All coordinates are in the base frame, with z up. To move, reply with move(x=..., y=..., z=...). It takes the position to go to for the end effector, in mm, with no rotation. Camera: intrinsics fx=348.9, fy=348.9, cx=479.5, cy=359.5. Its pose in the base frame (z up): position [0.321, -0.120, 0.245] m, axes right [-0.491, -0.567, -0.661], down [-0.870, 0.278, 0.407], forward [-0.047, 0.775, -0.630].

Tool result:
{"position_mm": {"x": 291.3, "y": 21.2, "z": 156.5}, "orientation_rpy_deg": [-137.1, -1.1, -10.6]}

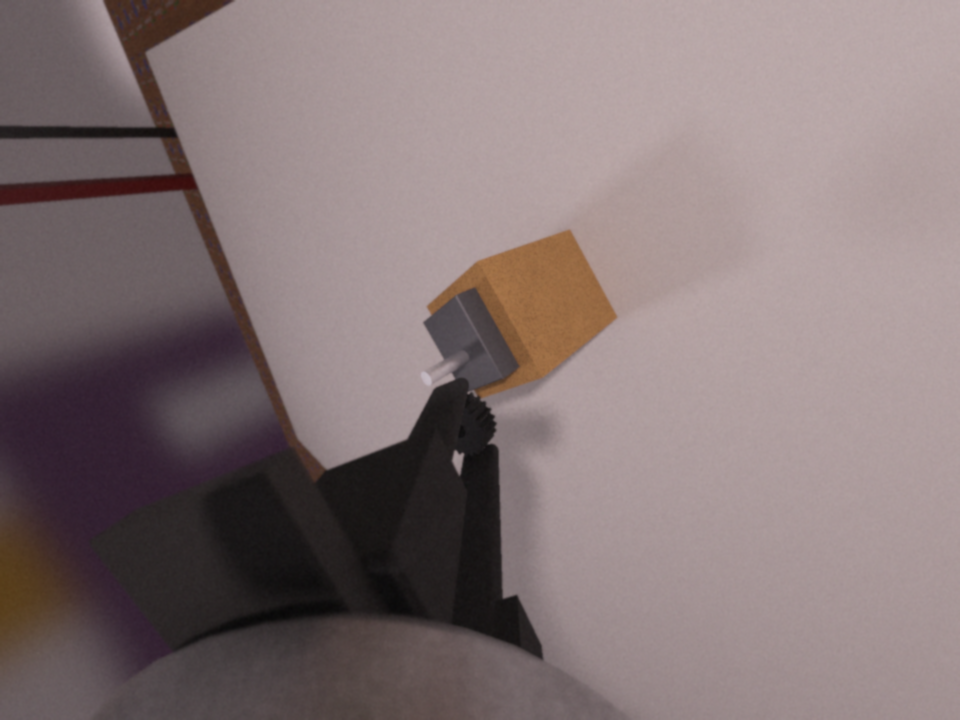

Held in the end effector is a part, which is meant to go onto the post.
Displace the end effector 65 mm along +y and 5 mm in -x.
move(x=286.3, y=86.2, z=156.5)
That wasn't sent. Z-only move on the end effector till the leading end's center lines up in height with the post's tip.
move(x=291.3, y=21.2, z=153.3)
